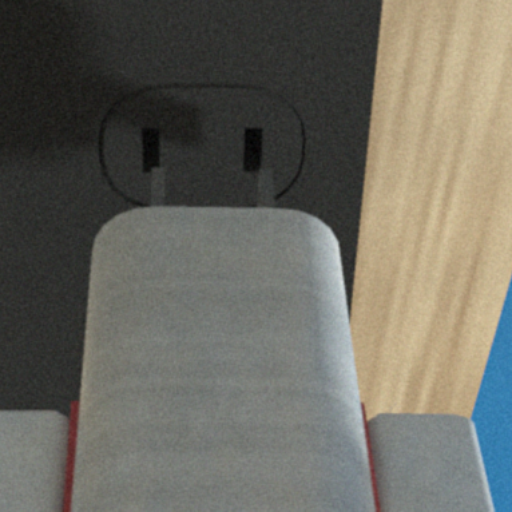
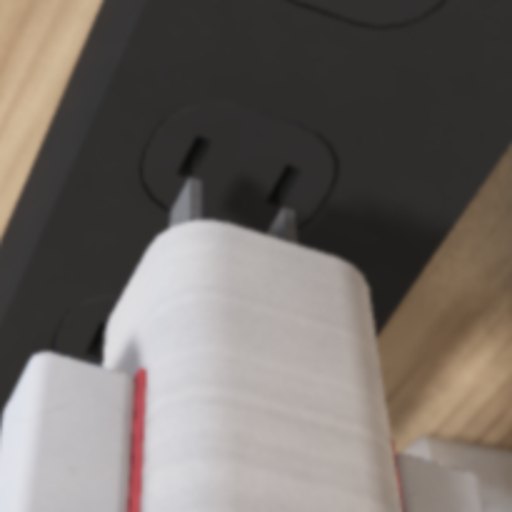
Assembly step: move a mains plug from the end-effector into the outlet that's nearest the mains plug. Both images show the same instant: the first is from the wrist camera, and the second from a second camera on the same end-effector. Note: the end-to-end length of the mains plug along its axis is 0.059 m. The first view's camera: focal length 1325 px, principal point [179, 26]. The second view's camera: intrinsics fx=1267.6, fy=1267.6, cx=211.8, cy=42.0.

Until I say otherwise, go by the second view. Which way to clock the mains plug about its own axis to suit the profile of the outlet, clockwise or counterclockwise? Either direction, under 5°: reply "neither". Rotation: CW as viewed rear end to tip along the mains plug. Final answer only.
neither

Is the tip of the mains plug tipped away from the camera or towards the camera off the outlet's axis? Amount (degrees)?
towards, 1°

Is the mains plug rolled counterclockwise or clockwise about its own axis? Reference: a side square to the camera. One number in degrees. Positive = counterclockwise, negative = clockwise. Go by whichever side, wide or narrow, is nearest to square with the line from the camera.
-25

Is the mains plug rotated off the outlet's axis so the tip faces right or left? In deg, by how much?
0°

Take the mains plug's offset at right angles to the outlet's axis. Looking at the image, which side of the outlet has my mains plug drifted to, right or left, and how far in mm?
Left, 1.0 mm

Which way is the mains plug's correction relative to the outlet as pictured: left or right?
Right
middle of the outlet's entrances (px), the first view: [201, 150]
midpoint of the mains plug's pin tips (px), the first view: [211, 186]
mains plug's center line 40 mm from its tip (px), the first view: [218, 465]
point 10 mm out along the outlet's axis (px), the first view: [203, 204]
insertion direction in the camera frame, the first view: [-0.01, -0.56, 0.83]
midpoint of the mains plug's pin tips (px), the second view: [232, 209]
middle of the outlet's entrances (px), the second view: [239, 171]
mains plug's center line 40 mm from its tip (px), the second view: [241, 480]
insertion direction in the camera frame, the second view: [-0.01, -0.56, 0.83]
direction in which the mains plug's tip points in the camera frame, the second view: [-0.01, -0.57, 0.82]
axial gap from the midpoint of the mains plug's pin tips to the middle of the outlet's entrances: 7.3 mm
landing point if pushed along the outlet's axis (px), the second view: [231, 172]
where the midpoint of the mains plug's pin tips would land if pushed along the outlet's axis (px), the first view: [209, 147]

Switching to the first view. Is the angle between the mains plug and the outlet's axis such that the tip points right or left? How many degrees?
0°
